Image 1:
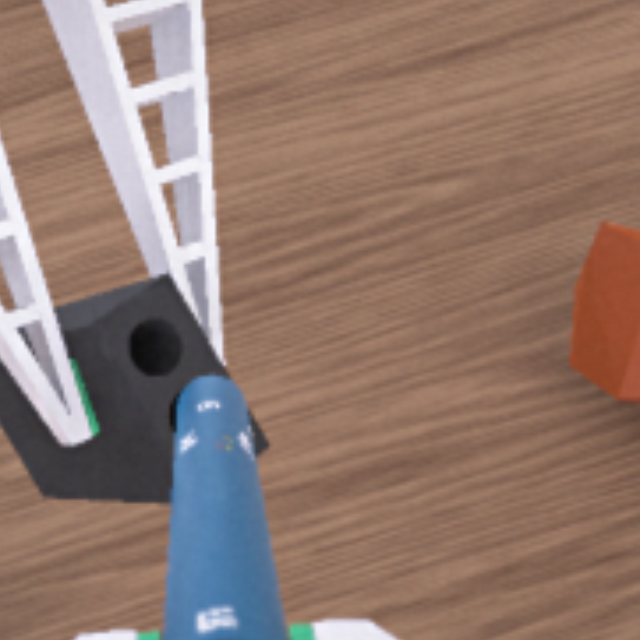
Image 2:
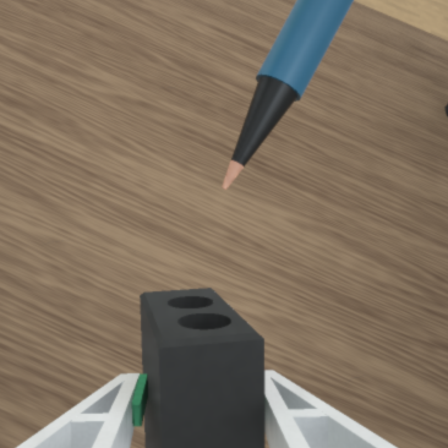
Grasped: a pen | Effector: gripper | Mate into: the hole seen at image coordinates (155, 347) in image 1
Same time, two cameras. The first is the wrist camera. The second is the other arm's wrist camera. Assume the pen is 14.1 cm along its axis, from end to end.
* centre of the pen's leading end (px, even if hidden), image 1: (210,378)
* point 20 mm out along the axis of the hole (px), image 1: (203,338)
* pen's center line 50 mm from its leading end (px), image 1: (214,452)
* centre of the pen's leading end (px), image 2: (223,188)
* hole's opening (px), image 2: (204,320)
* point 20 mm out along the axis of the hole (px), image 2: (202,223)
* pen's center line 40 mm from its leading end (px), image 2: (315,18)
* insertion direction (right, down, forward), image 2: [0.03, 0.99, 0.11]
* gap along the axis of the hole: 26.7 mm
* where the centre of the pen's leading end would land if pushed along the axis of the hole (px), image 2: (225,311)
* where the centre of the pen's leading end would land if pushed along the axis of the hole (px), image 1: (145,387)

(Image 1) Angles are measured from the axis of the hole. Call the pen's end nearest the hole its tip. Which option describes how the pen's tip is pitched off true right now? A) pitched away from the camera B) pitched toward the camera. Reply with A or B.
A

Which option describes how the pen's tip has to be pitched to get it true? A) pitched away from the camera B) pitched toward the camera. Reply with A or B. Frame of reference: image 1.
B

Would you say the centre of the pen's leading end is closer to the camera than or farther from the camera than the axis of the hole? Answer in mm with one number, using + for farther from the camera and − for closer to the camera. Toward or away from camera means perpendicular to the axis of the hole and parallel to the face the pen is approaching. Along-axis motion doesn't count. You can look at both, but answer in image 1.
-3.4

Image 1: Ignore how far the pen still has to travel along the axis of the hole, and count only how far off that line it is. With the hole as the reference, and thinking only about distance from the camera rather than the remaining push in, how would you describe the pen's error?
Closer to the camera than the target

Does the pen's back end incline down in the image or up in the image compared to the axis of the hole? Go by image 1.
down

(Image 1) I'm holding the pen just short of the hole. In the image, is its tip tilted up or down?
Up

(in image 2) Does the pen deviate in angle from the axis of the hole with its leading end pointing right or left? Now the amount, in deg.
left, 29°

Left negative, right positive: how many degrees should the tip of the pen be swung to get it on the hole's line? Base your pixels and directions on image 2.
29°
